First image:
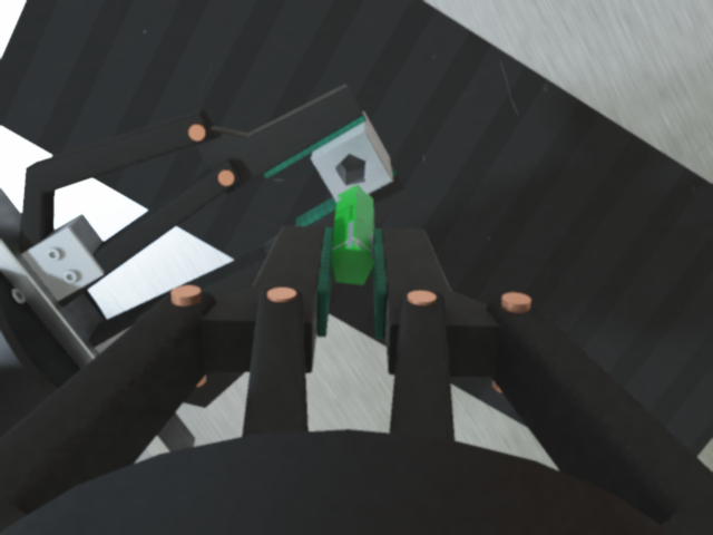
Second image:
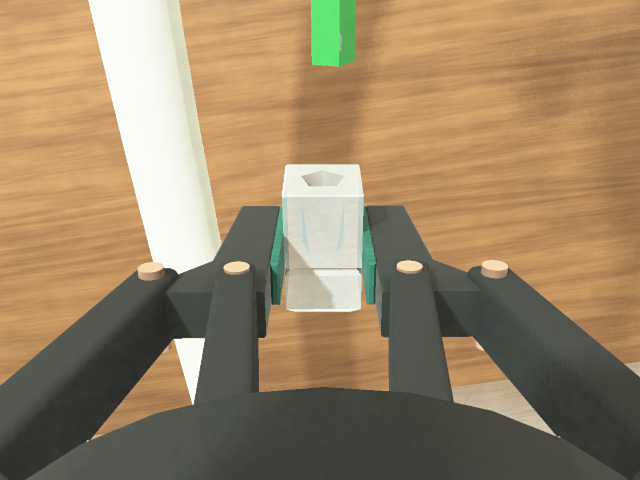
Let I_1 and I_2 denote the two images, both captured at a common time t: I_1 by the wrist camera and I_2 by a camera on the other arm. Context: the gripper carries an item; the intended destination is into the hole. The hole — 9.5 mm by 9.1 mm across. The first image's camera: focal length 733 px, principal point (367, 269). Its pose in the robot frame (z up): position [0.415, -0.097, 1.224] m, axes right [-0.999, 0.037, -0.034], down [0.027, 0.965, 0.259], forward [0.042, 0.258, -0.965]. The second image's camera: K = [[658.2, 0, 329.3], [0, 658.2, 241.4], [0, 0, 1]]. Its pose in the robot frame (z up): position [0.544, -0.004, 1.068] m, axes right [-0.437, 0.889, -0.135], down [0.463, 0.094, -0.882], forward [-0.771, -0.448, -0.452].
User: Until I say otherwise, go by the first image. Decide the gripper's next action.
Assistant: Roll the item 18.0° counterclockwise, as seen from its back end. Shift the item 0.8 mm left and 1.6 mm up in the image. Then push it straight in.
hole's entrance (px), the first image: (352, 170)
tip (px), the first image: (354, 202)
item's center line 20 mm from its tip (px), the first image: (353, 228)
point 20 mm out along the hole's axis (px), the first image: (351, 190)
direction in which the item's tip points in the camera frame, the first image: [0.00, -0.38, 0.92]
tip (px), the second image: (331, 60)
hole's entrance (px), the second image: (322, 178)
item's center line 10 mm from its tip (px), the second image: (331, 8)
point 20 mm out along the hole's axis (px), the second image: (322, 87)
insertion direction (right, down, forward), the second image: [0.00, 0.88, 0.48]
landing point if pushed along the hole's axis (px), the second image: (331, 178)
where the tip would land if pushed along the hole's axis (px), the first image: (355, 175)
